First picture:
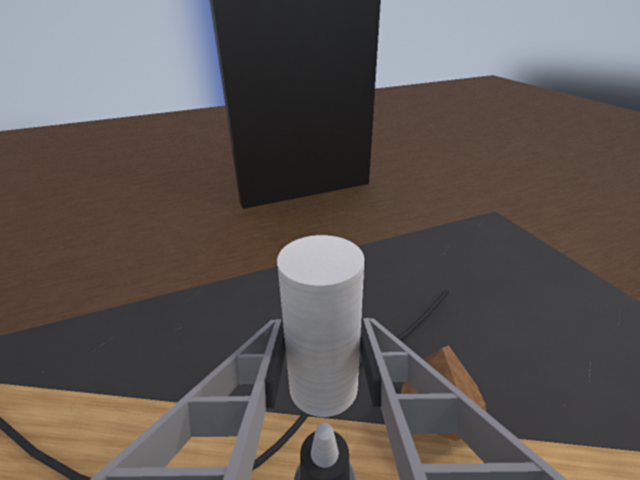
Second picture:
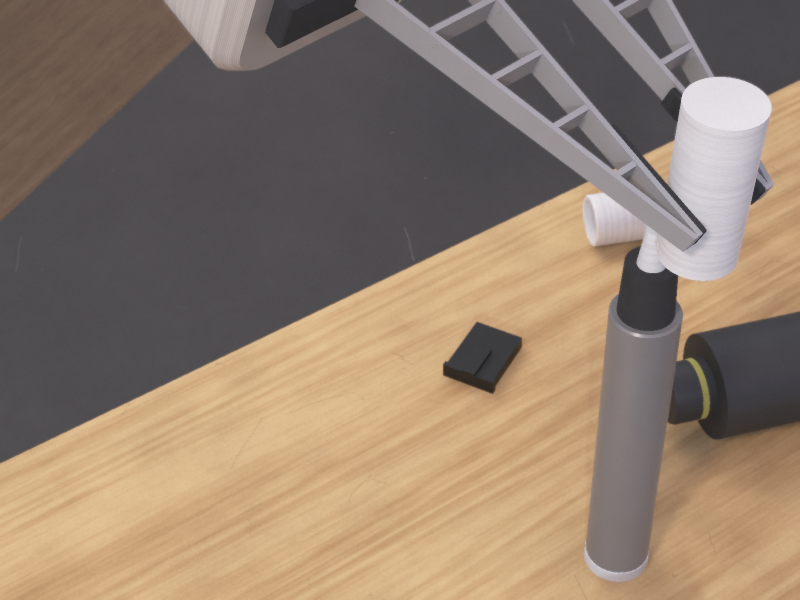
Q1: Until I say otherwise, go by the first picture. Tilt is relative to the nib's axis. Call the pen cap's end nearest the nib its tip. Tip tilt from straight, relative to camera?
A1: 2° toward the camera.
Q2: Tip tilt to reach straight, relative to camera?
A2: 2° away from the camera.
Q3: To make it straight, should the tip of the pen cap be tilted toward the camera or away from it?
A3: The tip should be tilted 2° away from the camera.
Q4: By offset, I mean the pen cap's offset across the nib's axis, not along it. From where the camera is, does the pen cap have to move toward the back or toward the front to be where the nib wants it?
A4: front
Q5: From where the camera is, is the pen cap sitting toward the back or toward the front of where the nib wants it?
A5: back
